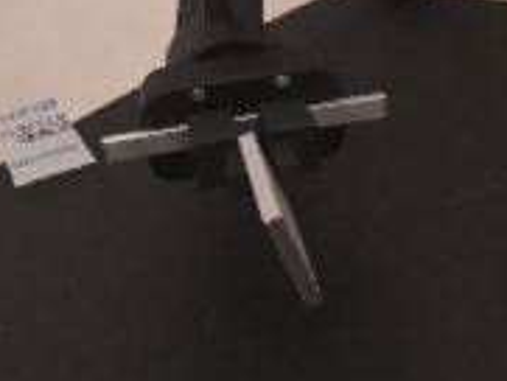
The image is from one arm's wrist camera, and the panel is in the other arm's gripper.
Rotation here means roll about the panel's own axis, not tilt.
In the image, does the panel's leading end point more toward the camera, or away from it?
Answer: Toward
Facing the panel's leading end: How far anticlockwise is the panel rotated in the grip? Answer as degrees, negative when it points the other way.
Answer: 17
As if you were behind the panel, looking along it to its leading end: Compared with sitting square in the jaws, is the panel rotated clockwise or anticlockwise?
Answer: Clockwise
